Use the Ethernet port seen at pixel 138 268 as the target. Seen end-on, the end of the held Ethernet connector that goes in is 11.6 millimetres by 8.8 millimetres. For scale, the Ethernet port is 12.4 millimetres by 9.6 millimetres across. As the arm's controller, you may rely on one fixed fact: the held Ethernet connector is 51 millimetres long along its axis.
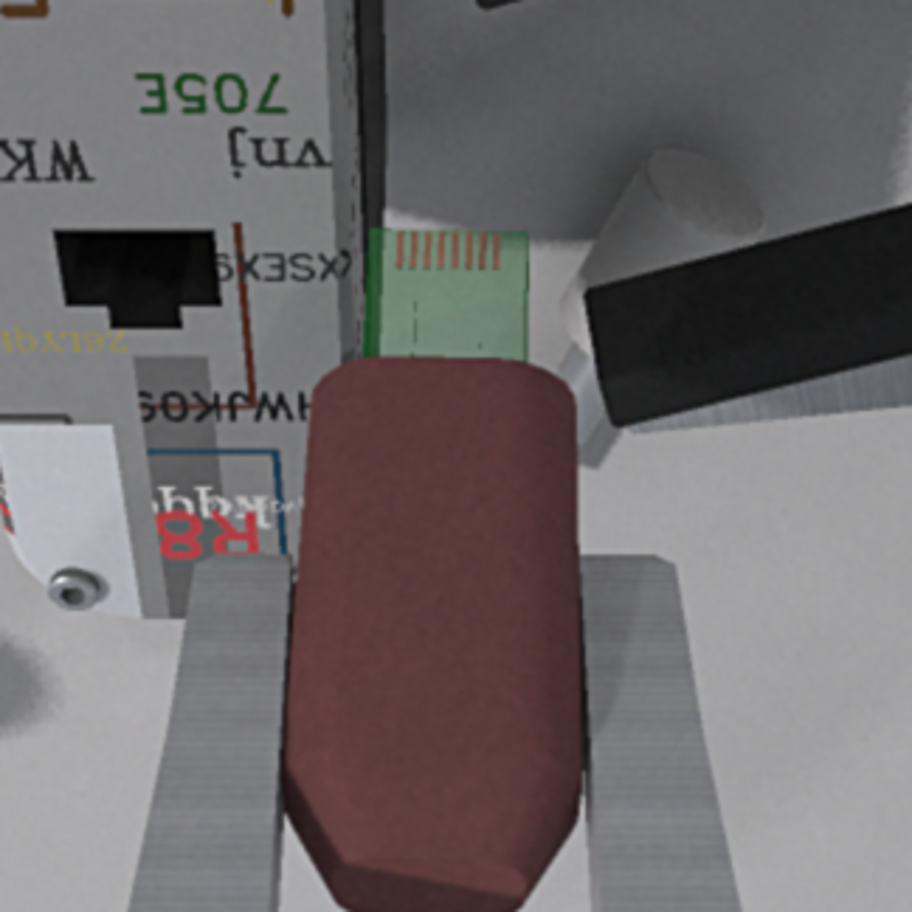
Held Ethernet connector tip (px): (448, 258)
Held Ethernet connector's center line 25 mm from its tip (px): (439, 535)
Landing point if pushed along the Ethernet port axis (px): (448, 220)
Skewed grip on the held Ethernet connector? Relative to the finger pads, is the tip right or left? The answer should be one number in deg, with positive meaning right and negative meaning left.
2
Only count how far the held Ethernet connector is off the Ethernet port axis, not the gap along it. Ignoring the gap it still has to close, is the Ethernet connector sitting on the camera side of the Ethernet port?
Yes
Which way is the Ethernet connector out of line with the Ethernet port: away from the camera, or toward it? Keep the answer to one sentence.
It is out of line toward the camera.
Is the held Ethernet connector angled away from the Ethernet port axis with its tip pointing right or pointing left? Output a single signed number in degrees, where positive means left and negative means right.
0
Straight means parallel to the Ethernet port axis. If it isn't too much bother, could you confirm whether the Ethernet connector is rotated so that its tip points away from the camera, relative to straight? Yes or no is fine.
No
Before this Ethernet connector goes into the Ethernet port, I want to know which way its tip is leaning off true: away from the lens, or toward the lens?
Toward the lens
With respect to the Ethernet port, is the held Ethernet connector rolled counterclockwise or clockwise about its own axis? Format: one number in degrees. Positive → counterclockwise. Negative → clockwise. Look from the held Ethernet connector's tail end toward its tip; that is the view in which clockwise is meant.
0
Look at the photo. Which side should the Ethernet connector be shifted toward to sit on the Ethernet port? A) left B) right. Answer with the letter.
A
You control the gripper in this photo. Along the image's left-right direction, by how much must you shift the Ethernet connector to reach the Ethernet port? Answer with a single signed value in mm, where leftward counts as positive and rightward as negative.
+23.3 mm
